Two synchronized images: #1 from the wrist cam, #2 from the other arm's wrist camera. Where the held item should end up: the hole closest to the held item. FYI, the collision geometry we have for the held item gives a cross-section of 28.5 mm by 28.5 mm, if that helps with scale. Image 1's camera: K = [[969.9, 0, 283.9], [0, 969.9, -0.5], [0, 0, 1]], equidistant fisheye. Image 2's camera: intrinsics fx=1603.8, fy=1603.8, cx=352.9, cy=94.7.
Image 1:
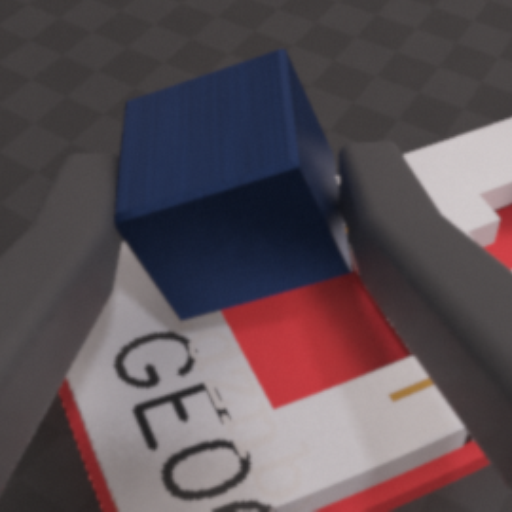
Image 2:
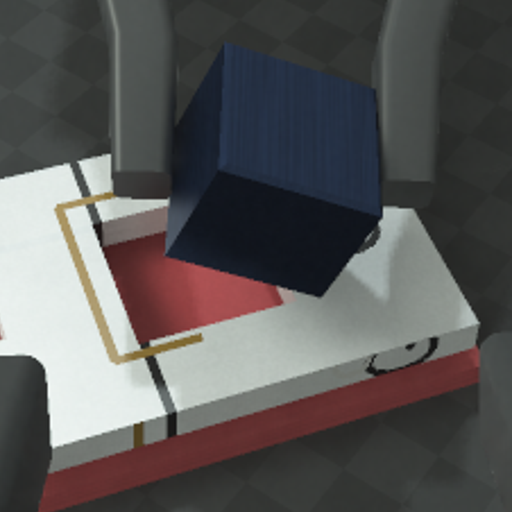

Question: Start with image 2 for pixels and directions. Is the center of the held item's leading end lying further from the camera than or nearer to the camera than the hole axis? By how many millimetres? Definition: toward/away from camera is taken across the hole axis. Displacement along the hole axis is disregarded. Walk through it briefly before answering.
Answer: Image 2: bottom at (244, 215), hole at (192, 262)
Image 1: bottom at (262, 237), hole at (315, 317)
Let g be the gap along the axis, d the offset away from image 2's camera, and s the offset to the right in image 2
s ≈ 9.1 mm
In image 2 it looks 8.0 mm out along the axis: 0.65 g + 0.76 d - 0.02 s = 8.0
In image 1 it looks 12.7 mm out along the axis: 0.6 g - 0.79 d - 0.13 s = 12.7
Solving: g = 17.6 mm, d = -4.2 mm
Final answer: Nearer, 4.2 mm
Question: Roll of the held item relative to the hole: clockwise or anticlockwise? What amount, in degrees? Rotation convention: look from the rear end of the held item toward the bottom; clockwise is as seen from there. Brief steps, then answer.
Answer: Across its bottom, its midline runs from (172, 195) to (313, 234)
Matched to the hole, that would run from (175, 217) to (309, 213)
So it's rolled about 21° clockwise
Final answer: Clockwise, 21°
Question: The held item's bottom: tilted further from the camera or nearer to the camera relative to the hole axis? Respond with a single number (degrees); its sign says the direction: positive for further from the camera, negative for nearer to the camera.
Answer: 3
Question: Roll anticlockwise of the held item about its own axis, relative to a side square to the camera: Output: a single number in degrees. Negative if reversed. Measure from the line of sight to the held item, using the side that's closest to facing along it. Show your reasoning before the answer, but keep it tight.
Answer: Across its bottom, its midline runs from (172, 195) to (313, 234)
Square to the camera, that would run from (180, 173) to (307, 257)
So it's rolled about 24° anticlockwise
Final answer: 24
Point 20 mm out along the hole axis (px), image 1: (320, 243)
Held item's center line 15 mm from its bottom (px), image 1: (227, 176)
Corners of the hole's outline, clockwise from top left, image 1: (206, 284), (351, 236), (429, 349), (273, 410)
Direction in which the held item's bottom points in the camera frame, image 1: [0.35, 0.79, 0.51]
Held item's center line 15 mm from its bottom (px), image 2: (278, 163)
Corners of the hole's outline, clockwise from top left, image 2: (91, 224), (241, 187), (296, 301), (138, 344)
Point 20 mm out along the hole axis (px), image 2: (192, 187)
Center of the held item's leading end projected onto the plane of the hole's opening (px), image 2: (241, 280)
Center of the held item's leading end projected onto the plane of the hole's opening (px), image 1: (262, 302)
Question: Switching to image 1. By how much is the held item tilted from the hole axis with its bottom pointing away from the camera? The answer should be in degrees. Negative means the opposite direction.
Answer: -1
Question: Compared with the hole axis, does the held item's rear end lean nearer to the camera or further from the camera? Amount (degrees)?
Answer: Further, 1°
